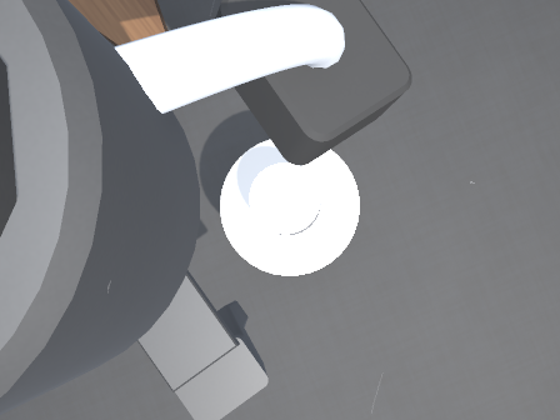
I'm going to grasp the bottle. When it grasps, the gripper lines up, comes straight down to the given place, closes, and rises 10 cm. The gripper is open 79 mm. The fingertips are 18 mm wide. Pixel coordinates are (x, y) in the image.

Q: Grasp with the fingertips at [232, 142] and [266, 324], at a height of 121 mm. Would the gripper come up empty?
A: Yes.
